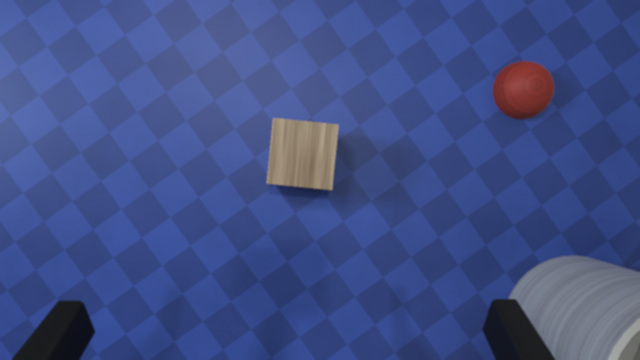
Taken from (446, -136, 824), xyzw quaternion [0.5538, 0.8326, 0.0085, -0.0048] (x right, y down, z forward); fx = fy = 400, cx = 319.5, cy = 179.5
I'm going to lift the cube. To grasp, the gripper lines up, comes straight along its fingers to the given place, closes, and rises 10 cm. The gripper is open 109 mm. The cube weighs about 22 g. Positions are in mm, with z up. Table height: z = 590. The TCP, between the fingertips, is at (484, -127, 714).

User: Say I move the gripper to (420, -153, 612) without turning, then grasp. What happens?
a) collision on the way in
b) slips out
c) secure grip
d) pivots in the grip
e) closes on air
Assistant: c
